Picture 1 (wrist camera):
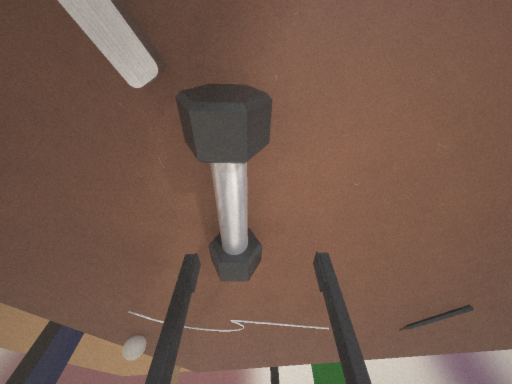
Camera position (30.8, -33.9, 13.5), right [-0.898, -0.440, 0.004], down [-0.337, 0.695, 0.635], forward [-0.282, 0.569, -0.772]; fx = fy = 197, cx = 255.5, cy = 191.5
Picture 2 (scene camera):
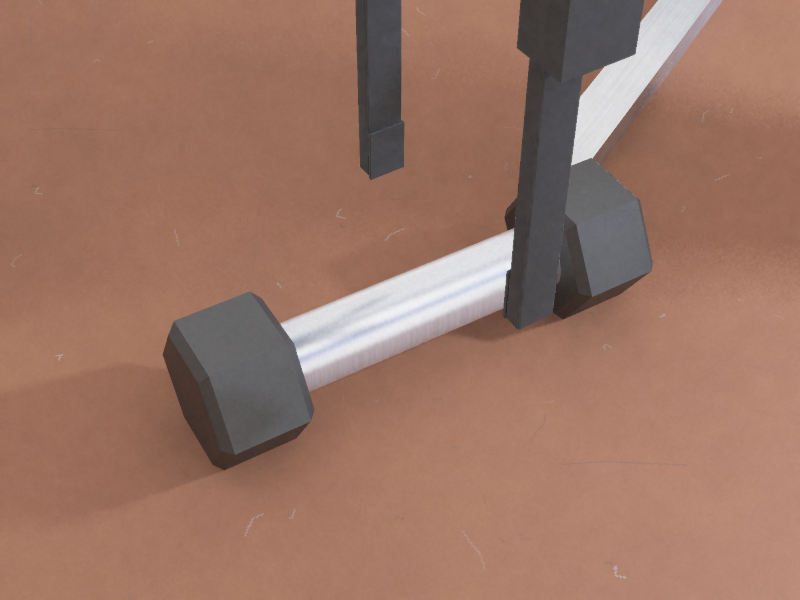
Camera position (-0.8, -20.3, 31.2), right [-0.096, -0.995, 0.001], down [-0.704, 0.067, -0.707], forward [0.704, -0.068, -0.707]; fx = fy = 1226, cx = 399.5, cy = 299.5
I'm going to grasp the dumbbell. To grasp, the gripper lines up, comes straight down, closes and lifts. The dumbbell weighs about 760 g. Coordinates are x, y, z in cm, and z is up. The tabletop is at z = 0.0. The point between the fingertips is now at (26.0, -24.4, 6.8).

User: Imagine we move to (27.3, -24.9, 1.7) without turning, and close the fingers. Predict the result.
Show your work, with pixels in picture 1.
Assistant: Open fingertips: (199, 191) and (289, 190)
Their height above the table: 1.7 cm
Way in: clear.
The fingers overlap it by 1.8 cm from their tips.
Width at the pads: 2.4 cm
Once gripped, the pads press on it head-on.
Weight: about 760 g
Center of mass: (232, 205), 0.9 cm horizontally from the middle of where it's gripped
The pads can hold that.
Answer: It's held firmly, and lifts cleanly.
